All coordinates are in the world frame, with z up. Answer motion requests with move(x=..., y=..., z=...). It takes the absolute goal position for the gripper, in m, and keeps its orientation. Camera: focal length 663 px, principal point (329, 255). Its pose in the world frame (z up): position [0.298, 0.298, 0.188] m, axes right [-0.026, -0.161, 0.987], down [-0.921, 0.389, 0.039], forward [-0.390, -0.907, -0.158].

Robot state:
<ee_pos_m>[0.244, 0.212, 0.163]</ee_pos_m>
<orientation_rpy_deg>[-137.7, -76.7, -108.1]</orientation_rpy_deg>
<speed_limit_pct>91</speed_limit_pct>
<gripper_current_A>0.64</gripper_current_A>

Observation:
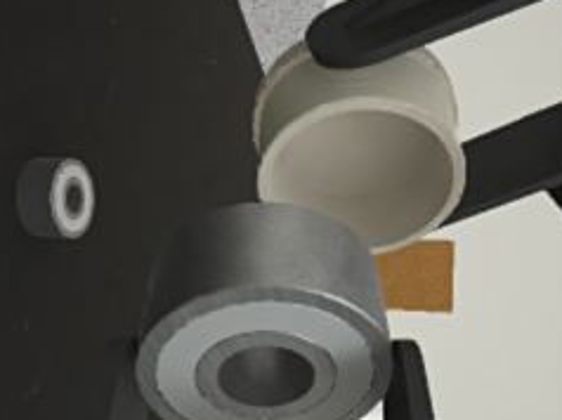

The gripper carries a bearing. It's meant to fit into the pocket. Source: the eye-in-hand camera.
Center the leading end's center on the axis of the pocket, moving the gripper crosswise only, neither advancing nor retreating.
move(x=0.238, y=0.206, z=0.180)
